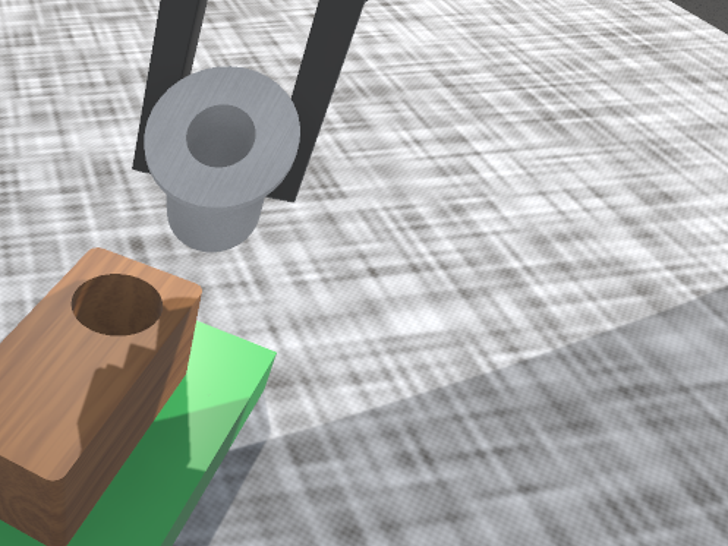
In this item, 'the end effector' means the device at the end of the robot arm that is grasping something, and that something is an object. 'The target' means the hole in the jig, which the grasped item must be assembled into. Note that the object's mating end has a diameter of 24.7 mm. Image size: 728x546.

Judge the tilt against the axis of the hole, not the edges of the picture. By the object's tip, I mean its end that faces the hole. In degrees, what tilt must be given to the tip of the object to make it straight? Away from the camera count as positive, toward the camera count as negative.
-29°

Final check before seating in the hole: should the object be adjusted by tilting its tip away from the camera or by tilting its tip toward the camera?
It should be adjusted by tilting its tip 29° toward the camera.

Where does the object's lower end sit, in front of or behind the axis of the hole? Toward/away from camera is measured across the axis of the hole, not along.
behind

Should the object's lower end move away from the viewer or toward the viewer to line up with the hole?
toward
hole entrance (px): (116, 303)
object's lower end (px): (213, 208)
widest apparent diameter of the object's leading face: 95 px
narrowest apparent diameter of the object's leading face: 85 px
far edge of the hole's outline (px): (122, 274)
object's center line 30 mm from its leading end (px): (219, 143)
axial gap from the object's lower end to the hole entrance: 18.8 mm
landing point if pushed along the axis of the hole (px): (203, 265)
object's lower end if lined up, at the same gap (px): (120, 247)
